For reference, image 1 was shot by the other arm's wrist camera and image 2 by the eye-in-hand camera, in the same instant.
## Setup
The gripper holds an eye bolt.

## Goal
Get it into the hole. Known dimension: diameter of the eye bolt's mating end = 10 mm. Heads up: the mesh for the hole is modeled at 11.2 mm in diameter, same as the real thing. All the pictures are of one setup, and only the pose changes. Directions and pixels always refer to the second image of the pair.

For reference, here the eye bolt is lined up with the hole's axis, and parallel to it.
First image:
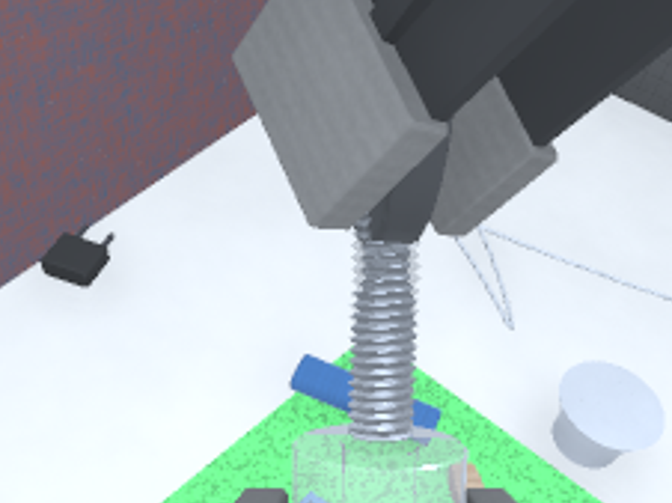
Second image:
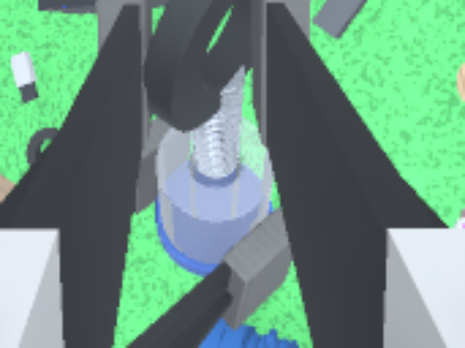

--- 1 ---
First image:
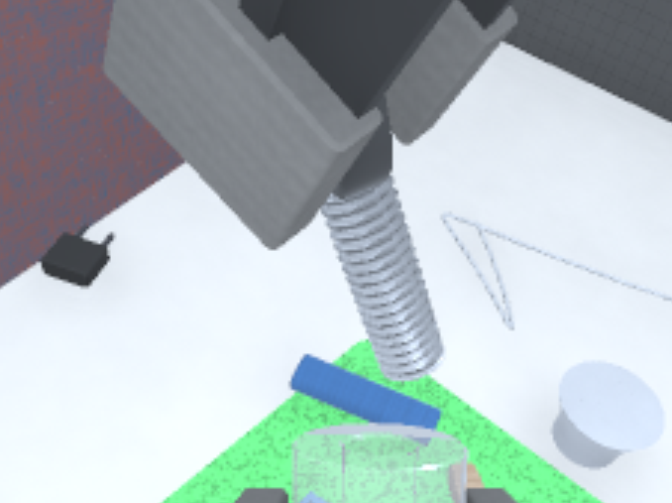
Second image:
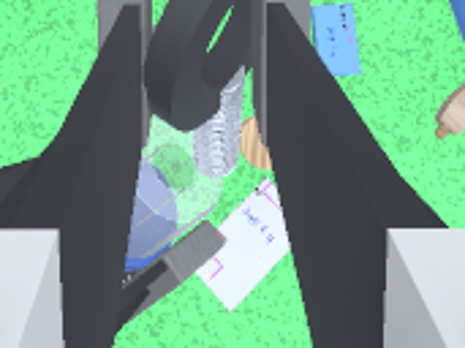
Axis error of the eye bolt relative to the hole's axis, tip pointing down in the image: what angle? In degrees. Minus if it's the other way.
21.1

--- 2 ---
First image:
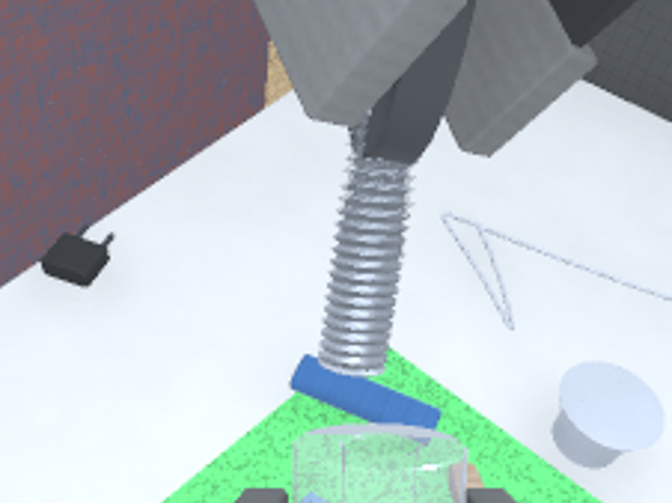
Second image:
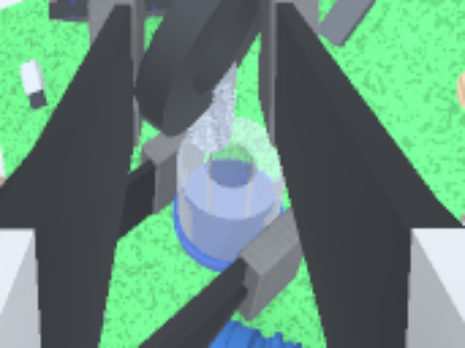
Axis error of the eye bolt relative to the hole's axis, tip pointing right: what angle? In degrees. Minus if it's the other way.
-0.3

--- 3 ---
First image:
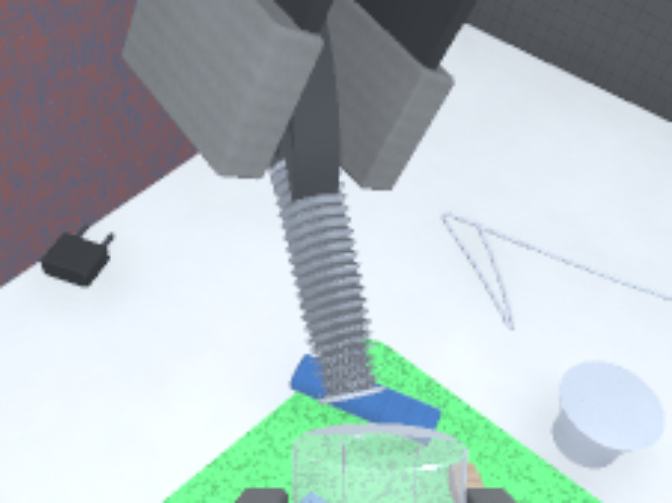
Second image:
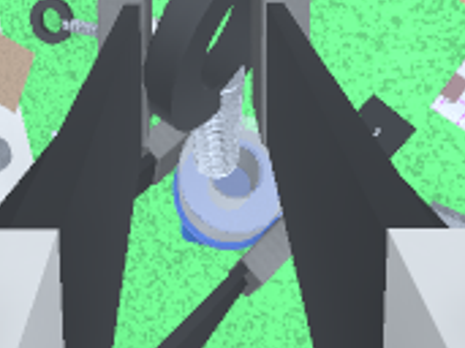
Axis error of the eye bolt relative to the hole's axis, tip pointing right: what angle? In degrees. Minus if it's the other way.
1.2

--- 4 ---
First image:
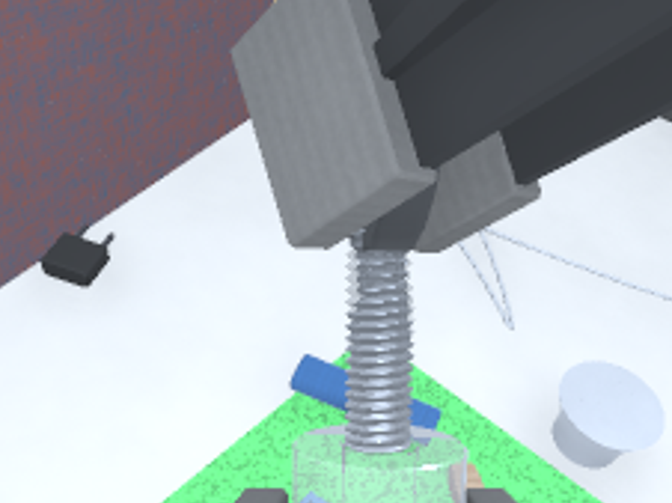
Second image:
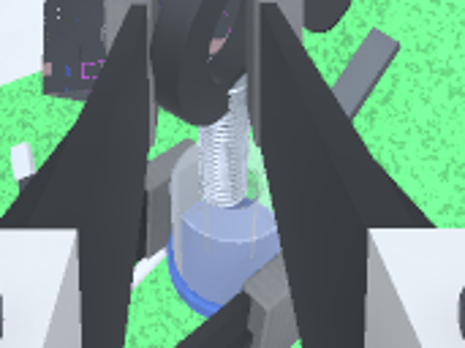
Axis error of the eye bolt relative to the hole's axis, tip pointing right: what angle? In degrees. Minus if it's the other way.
0.1
